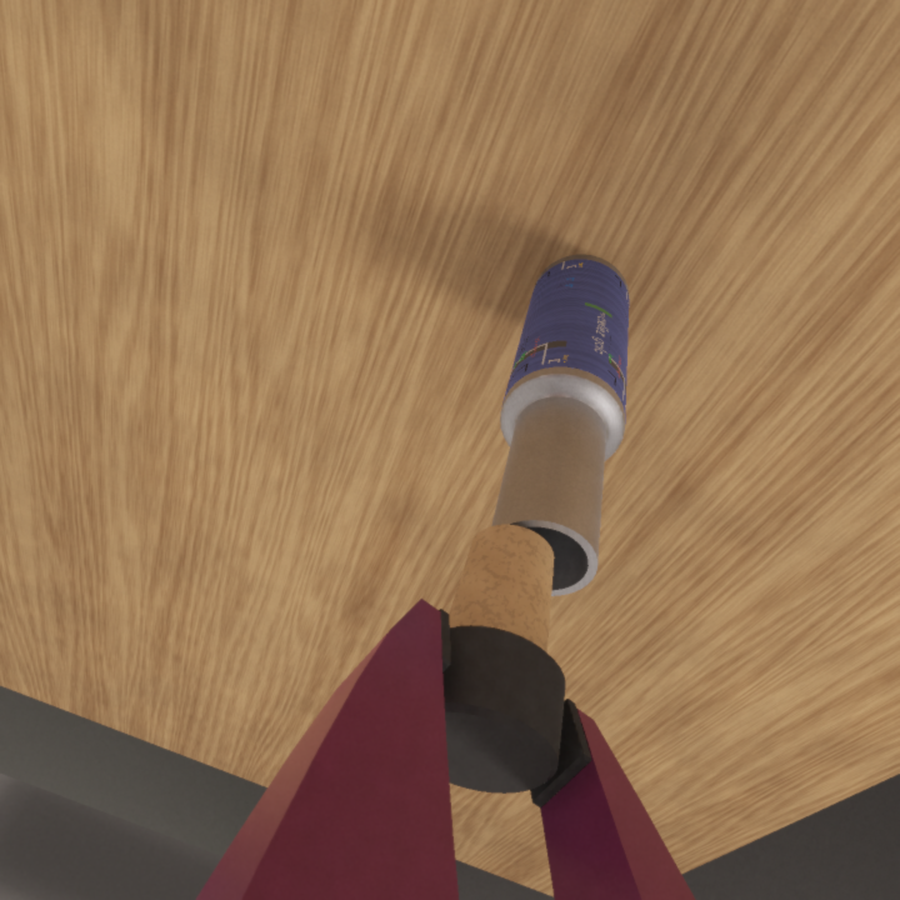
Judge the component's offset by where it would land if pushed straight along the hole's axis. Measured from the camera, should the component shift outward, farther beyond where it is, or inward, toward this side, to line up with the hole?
Outward

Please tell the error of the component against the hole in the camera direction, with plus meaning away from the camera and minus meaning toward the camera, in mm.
-1 mm

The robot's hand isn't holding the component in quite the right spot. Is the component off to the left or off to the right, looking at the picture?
It's off to the left.

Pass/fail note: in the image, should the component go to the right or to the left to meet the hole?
To the right
